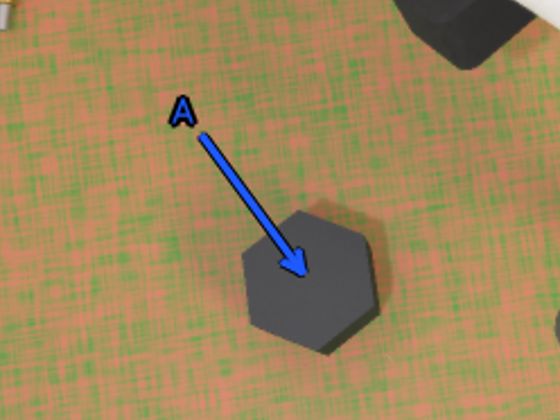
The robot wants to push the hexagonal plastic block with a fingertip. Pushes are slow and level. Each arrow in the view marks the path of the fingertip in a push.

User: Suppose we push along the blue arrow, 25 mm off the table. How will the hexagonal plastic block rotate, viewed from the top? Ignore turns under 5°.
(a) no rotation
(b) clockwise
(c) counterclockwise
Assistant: a
